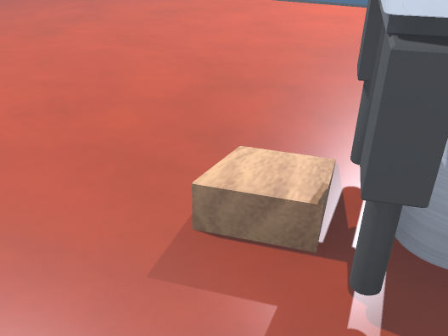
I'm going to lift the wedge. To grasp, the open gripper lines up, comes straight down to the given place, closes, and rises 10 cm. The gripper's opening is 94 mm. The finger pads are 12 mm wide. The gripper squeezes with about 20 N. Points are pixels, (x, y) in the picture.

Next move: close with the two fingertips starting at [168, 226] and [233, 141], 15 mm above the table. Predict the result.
It slips out of the fingers as they lift.
